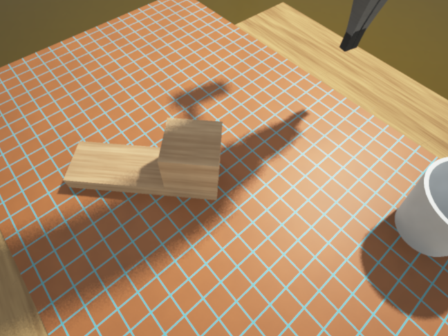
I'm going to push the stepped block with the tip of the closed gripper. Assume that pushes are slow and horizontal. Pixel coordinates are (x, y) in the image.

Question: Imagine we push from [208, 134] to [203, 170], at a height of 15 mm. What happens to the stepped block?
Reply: It slides, and turns clockwise by about 25° (seen from above).
